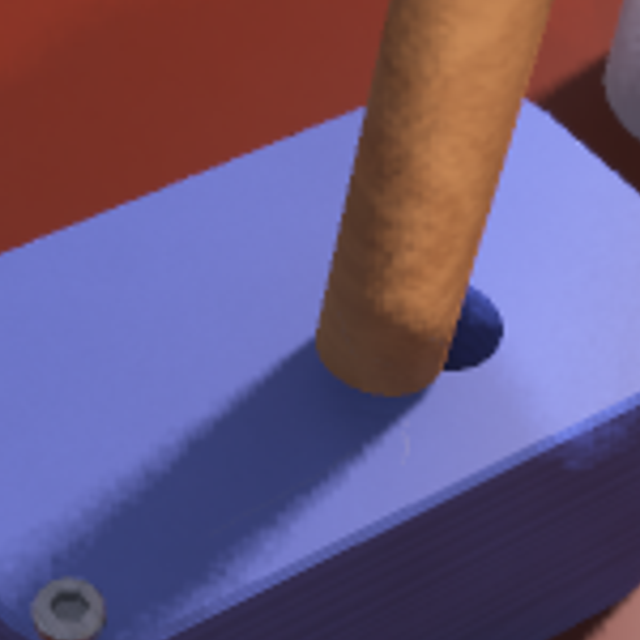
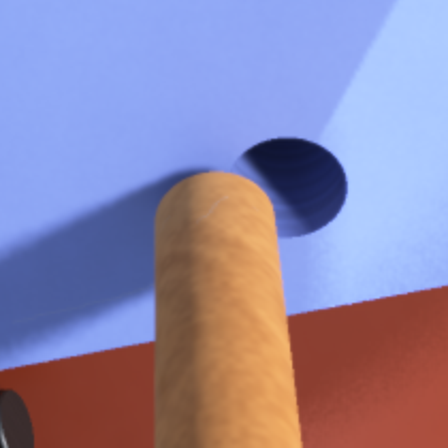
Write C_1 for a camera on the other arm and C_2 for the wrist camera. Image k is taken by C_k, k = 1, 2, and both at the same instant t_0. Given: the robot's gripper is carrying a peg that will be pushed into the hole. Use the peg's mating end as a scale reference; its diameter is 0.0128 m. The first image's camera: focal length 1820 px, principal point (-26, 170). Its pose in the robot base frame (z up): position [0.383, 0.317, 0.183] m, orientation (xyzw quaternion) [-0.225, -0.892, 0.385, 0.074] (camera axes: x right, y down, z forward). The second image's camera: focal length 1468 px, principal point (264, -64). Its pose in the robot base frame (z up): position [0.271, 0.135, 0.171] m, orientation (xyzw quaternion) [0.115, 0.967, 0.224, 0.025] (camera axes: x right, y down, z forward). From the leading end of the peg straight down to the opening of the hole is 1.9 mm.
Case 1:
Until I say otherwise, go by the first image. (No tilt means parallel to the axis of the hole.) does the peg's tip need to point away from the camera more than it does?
yes
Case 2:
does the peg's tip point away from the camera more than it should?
no
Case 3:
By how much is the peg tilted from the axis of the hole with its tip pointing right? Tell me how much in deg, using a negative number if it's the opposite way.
-3
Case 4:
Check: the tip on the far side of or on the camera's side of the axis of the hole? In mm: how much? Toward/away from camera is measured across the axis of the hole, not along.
camera's side, 6 mm
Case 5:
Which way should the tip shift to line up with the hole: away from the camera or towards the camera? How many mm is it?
away, 6 mm
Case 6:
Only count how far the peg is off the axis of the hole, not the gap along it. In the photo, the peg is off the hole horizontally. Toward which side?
The left side
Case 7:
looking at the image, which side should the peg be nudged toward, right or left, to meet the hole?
right
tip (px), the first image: (379, 346)
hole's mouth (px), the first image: (437, 322)
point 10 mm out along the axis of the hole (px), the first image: (451, 254)
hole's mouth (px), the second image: (286, 188)
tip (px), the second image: (214, 221)
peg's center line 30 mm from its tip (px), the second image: (227, 428)
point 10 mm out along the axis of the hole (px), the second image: (288, 247)
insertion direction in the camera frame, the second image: [0.00, -0.44, 0.90]
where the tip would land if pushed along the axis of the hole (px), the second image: (215, 210)
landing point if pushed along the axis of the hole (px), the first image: (377, 358)
